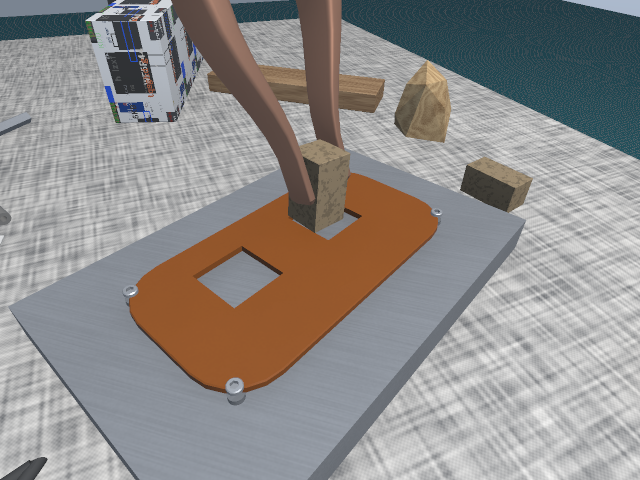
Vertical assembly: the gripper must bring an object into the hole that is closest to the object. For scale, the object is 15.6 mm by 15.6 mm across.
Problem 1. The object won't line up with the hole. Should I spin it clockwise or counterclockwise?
Spin it 5° counterclockwise.
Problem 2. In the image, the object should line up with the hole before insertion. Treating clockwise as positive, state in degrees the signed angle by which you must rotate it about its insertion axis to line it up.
-5°
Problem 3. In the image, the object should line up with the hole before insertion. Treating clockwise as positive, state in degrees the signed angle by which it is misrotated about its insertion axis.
+5°
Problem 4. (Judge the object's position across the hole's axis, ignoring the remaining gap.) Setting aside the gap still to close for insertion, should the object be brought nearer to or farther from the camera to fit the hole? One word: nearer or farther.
farther
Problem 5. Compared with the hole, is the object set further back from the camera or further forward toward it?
Further forward
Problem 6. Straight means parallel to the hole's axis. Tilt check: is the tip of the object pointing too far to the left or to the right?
left
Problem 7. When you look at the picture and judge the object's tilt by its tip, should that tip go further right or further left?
The tip should go further right.
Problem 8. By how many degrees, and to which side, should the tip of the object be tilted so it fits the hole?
2° to the right
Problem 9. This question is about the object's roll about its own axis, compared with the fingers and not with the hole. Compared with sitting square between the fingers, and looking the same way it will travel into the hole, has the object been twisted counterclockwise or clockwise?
clockwise
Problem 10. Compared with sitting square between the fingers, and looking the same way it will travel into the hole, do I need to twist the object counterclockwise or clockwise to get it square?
counterclockwise
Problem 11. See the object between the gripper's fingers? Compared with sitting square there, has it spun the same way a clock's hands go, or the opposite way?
It has spun the same way as a clock's hands, by 5°.
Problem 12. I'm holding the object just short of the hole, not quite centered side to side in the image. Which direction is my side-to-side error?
Leftward.
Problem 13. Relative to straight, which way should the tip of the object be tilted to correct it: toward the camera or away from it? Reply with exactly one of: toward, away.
away
